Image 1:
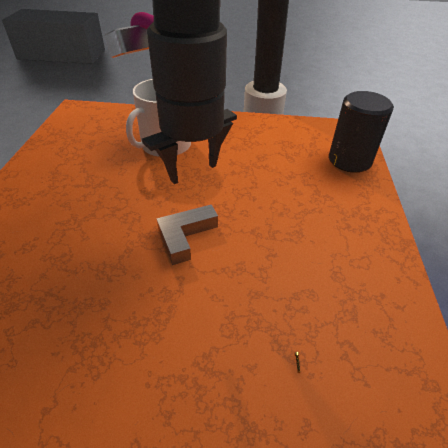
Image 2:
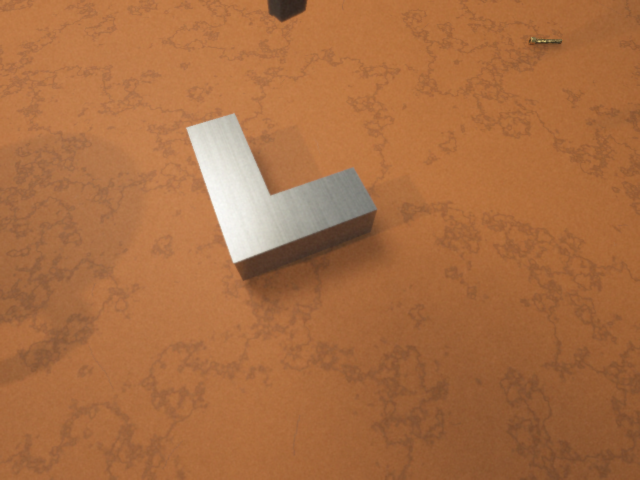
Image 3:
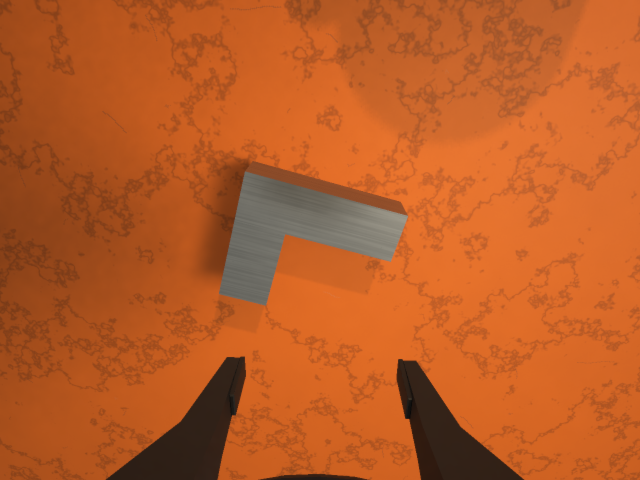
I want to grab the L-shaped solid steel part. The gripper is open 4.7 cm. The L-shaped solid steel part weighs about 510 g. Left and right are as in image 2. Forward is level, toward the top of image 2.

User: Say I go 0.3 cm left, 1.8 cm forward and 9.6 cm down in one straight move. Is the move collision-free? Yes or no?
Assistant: Yes
